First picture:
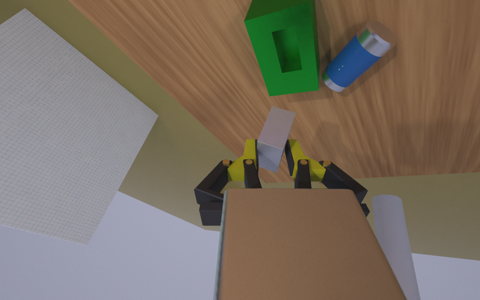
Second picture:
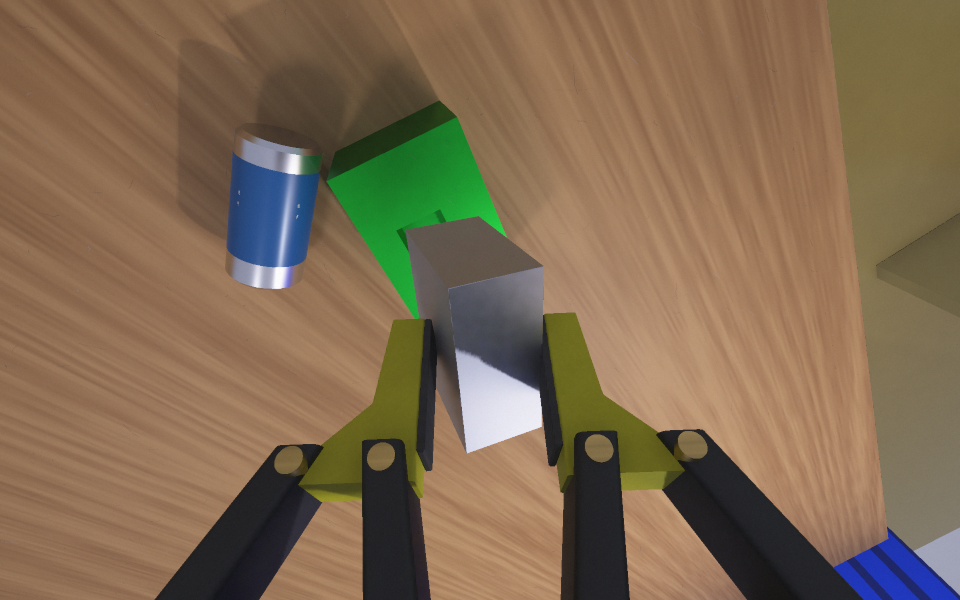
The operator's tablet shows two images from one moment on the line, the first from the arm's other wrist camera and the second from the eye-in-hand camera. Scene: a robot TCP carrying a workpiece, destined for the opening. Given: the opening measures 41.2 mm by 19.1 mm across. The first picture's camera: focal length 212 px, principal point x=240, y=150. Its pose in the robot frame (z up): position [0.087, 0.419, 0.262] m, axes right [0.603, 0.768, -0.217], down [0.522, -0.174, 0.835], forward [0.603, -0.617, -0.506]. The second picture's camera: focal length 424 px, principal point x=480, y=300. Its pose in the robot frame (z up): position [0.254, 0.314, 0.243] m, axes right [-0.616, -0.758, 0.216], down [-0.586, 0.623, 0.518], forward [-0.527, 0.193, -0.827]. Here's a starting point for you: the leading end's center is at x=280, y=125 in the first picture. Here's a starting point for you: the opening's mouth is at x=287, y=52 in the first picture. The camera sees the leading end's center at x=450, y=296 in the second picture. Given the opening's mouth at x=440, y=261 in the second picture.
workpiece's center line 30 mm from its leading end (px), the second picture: x=496, y=361

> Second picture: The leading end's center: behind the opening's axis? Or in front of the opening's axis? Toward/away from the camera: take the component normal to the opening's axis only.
in front

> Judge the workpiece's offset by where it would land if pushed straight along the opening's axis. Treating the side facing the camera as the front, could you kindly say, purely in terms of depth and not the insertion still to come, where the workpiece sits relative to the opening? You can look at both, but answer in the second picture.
In front of it
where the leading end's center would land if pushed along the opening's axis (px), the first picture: x=288, y=73

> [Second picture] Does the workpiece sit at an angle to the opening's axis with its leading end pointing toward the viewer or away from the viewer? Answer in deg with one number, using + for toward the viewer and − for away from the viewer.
-1
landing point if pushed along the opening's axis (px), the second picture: x=424, y=211

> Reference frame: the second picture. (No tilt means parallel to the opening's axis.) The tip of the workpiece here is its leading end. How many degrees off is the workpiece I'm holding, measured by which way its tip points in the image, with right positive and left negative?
-10°

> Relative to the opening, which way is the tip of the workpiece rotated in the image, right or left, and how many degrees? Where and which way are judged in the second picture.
Left, 10 degrees

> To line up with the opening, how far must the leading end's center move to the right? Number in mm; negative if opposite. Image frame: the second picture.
0.2

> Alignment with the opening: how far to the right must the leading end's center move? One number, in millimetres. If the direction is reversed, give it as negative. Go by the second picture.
0.2
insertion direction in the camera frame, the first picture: [0.22, -0.83, 0.51]
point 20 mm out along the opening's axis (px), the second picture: x=447, y=285
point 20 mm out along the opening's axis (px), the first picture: x=285, y=66

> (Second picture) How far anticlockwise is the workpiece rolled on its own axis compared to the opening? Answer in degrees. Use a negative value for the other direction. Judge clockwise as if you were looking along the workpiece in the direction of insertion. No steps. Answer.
-20

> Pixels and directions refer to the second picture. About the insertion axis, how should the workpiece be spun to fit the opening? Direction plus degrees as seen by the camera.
CCW 20°
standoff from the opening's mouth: 64.5 mm
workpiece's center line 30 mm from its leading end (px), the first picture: x=269, y=155

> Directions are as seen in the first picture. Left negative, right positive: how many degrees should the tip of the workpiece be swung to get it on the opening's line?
-9°

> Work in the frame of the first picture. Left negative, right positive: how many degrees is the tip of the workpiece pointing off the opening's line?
9°
